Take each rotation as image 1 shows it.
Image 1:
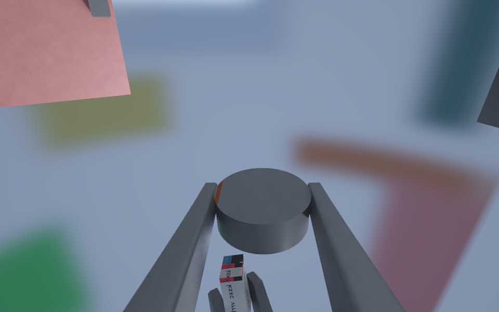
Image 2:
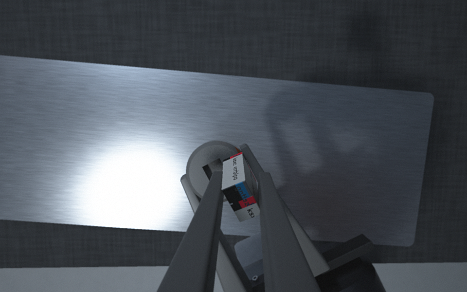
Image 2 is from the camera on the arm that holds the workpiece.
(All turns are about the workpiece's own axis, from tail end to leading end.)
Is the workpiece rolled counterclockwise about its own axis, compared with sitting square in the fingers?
No
